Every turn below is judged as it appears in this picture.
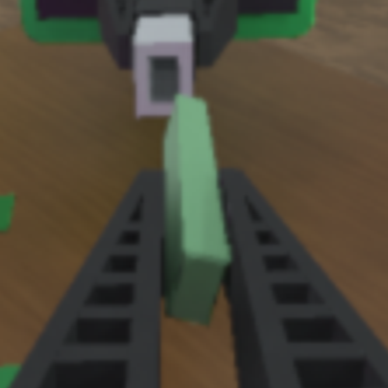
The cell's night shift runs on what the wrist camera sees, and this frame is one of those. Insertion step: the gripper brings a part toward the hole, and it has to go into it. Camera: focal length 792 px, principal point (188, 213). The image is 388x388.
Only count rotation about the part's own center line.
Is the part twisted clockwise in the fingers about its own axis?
yes

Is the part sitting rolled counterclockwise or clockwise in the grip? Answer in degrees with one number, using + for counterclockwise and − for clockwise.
-15

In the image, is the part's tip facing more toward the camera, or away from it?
away
